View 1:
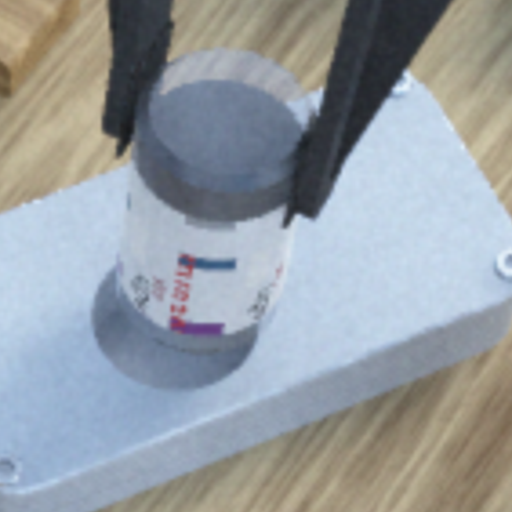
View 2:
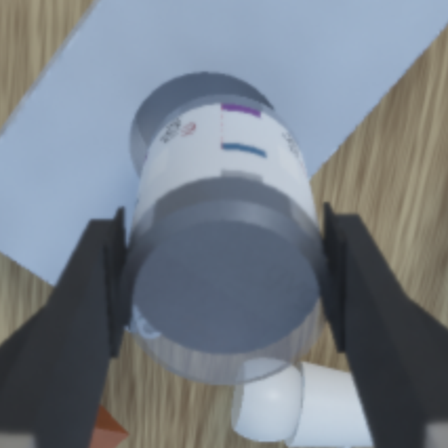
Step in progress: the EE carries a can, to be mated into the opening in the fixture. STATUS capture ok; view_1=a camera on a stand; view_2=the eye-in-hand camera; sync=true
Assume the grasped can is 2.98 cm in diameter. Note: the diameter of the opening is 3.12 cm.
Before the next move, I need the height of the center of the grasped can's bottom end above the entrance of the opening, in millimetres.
11
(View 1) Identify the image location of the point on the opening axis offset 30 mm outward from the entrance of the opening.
(186, 230)
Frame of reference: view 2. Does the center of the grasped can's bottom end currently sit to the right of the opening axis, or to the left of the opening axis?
right
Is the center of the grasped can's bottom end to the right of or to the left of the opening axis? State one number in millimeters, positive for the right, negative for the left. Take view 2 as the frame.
3
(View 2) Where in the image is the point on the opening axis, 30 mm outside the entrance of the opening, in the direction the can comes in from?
(205, 216)
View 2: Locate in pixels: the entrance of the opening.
(206, 145)
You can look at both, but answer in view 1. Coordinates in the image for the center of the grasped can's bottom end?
(197, 291)
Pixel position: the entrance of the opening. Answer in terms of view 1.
(175, 317)
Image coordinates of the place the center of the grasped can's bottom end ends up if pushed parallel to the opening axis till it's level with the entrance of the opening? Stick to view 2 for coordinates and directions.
(223, 142)
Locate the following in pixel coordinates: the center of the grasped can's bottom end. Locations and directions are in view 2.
(223, 166)
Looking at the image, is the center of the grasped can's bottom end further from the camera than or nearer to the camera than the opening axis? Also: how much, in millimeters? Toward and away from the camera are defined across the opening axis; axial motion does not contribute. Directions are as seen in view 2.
1 mm nearer
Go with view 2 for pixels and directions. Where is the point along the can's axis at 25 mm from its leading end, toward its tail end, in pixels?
(224, 222)
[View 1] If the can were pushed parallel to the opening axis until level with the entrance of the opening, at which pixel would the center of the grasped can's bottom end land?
(193, 322)
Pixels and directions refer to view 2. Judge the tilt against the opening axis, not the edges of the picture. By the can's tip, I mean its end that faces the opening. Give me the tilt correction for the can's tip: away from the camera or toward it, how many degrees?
Toward the camera, 3.9°
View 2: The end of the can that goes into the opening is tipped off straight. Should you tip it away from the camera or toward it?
toward
